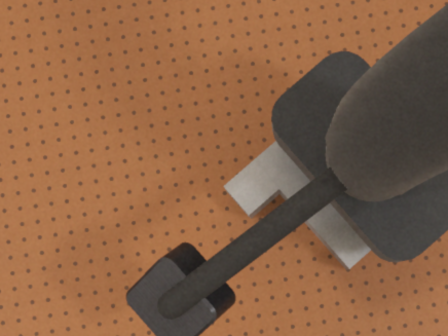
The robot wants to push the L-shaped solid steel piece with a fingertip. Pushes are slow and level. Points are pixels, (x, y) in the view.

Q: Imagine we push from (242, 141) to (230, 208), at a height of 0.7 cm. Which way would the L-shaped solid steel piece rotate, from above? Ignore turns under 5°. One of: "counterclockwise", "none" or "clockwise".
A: counterclockwise
